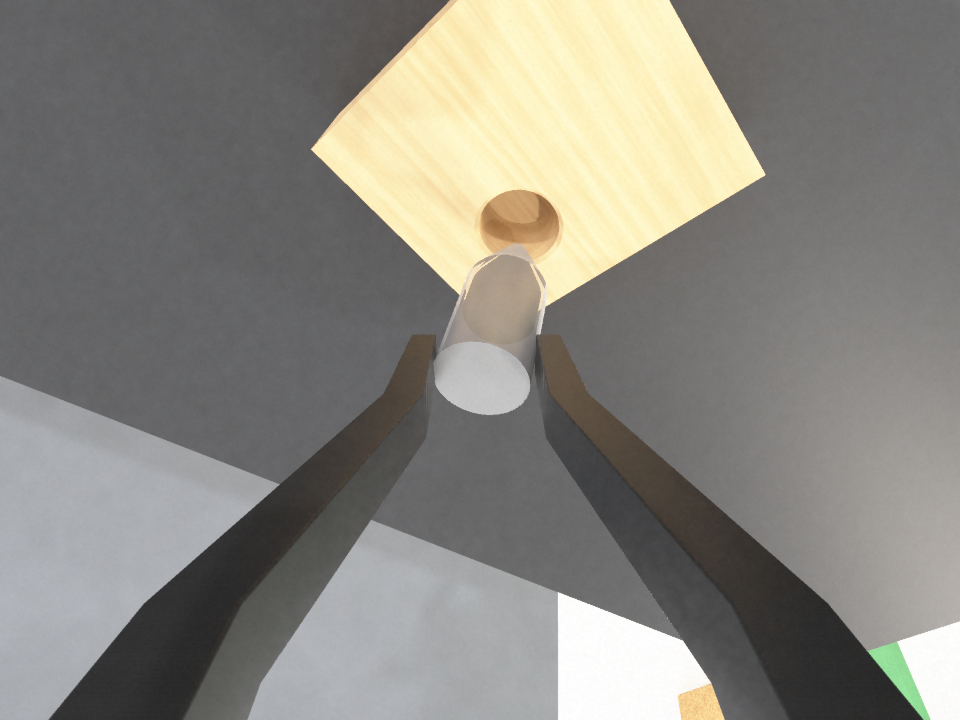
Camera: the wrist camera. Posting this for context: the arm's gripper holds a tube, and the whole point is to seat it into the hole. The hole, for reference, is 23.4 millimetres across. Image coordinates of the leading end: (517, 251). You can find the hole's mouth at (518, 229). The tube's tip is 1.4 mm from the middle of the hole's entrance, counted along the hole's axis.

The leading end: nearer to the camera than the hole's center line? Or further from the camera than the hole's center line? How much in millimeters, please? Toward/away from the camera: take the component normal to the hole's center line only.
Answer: further, 7 mm

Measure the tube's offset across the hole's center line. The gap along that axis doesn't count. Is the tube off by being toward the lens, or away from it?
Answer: Away from the lens, 7 mm.

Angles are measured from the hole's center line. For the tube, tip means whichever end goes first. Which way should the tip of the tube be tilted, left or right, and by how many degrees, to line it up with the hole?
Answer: Left, 6 degrees

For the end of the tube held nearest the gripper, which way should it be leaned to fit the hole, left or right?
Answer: right

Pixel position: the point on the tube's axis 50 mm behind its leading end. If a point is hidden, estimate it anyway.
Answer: (485, 363)

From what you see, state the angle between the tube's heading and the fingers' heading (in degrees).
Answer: 20 deg

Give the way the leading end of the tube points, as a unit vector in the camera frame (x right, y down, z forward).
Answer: [0.19, -0.66, 0.73]

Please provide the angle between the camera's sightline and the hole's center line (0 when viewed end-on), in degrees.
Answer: 29 deg

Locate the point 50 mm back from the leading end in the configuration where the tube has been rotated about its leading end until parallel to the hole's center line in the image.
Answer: (506, 366)

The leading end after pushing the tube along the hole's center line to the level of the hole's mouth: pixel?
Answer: (517, 249)
